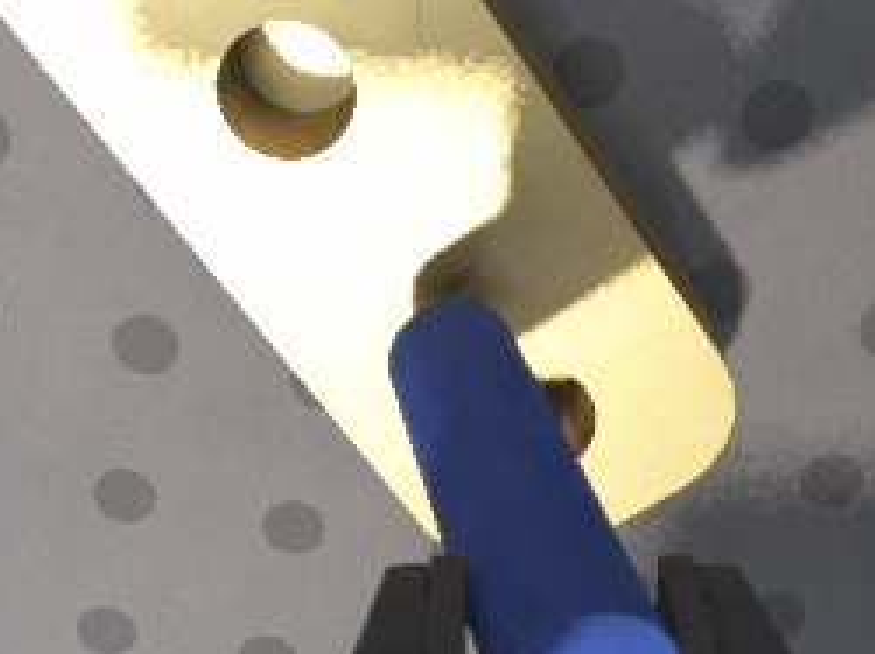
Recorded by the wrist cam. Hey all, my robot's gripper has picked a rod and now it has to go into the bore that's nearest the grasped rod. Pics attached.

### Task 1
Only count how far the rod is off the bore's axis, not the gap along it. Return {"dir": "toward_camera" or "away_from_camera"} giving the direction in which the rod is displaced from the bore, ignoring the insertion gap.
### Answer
{"dir": "toward_camera"}
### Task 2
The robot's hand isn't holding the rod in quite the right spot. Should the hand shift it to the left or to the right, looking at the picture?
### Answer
It should shift it to the right.
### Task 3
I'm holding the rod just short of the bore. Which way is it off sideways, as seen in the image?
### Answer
Left.
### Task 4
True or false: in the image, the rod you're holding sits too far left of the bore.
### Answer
True
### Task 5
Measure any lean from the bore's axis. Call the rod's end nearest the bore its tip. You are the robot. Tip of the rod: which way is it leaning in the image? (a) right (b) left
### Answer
b
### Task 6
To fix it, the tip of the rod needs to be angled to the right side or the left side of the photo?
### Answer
It needs to be angled to the right side.
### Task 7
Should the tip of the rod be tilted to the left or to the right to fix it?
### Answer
The tip should be tilted to the right.
